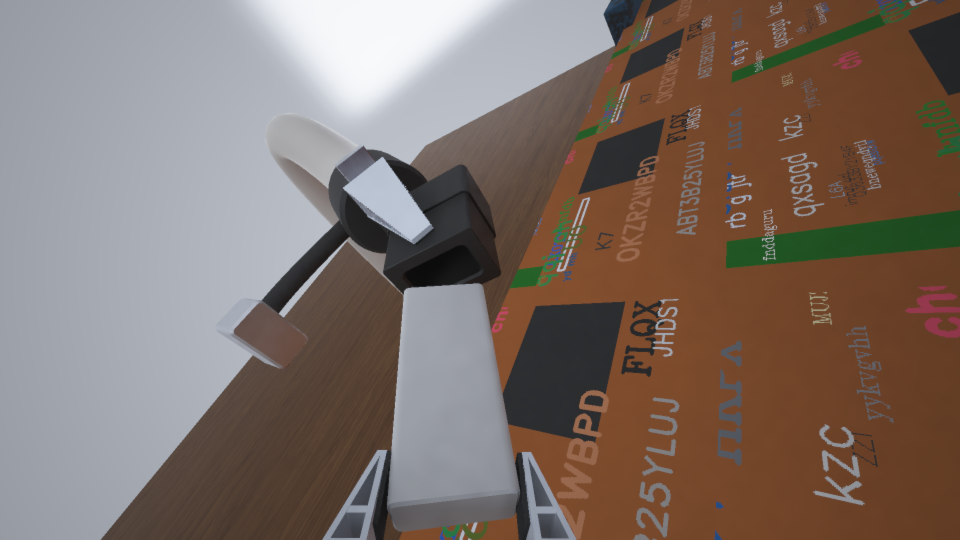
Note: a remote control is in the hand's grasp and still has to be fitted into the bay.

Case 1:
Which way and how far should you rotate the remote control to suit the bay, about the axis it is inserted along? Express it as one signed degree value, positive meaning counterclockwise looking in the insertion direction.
+29°

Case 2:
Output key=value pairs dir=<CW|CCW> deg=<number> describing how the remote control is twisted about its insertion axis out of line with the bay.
dir=CW deg=29

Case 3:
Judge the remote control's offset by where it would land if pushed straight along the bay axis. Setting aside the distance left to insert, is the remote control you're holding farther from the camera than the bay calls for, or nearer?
Nearer

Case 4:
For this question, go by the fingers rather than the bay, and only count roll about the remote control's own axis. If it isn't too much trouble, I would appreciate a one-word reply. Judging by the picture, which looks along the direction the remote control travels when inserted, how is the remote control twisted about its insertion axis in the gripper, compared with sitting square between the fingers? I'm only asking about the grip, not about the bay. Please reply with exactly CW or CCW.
CCW

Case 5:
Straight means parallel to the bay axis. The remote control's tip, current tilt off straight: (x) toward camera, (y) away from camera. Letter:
y
